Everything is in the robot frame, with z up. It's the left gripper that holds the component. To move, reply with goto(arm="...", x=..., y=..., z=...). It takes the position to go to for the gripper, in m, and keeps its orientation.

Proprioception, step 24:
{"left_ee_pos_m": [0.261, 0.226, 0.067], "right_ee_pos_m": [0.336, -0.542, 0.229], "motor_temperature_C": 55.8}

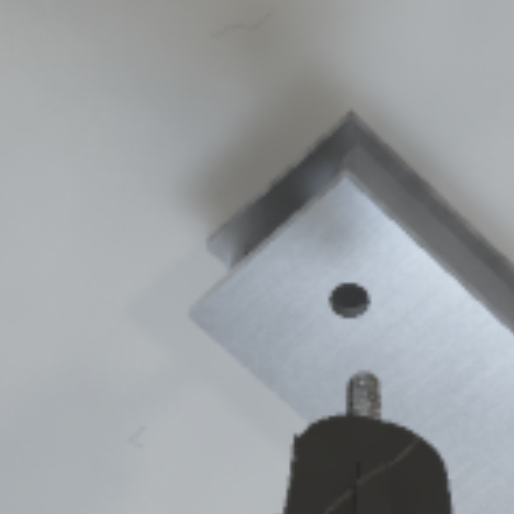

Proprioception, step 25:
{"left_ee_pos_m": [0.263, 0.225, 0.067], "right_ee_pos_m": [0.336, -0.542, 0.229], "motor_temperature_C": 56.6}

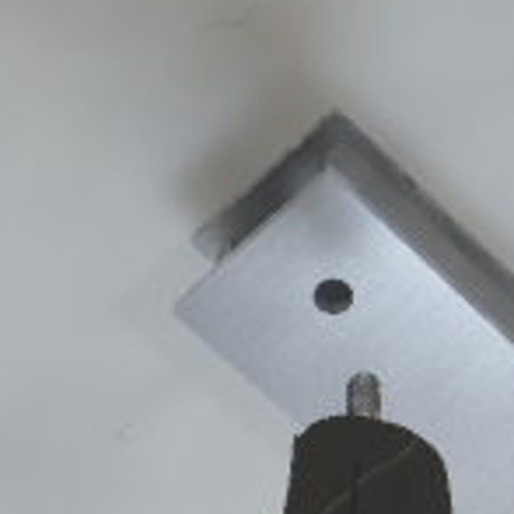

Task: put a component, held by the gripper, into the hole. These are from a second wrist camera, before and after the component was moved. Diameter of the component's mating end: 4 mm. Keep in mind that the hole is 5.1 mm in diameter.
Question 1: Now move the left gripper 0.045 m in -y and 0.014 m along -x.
goto(arm="left", x=0.249, y=0.180, z=0.067)
